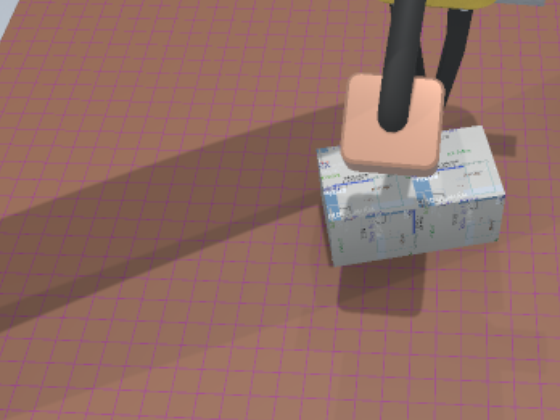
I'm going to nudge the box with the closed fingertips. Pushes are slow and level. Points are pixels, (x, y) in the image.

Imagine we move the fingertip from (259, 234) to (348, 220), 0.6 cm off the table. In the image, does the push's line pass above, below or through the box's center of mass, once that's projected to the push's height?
Through it

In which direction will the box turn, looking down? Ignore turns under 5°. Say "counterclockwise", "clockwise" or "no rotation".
no rotation
